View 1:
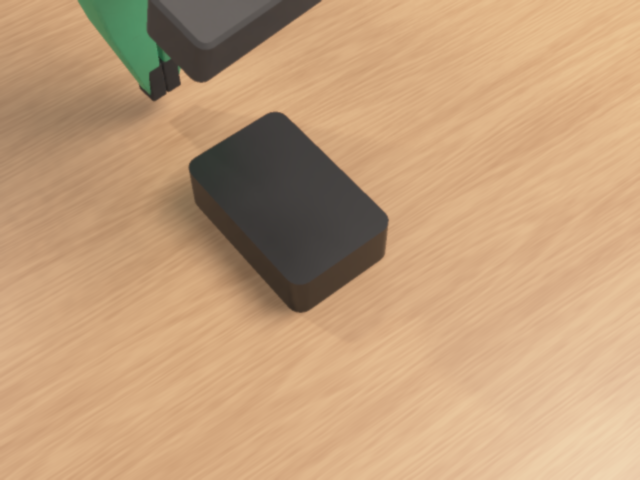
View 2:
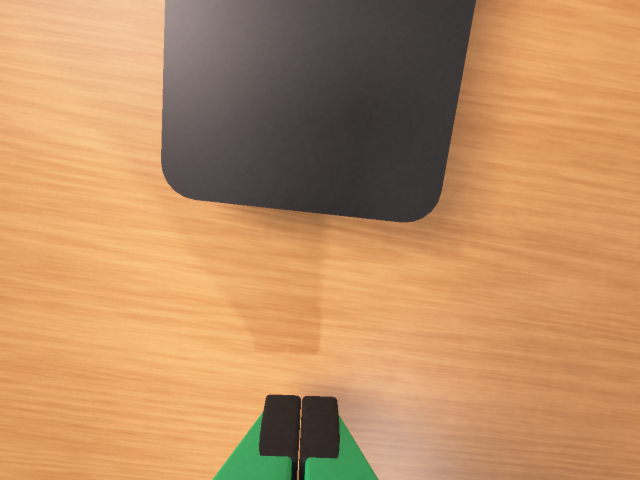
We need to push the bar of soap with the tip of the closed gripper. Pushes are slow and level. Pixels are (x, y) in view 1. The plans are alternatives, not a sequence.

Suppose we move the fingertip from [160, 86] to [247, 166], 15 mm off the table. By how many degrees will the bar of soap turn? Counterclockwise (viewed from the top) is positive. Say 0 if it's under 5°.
0

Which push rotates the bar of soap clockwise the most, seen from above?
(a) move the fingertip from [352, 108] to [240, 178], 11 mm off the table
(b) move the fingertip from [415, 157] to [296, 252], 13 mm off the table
(b)

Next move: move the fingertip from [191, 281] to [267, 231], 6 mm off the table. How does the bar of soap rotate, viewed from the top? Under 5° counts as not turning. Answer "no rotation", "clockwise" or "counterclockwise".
no rotation
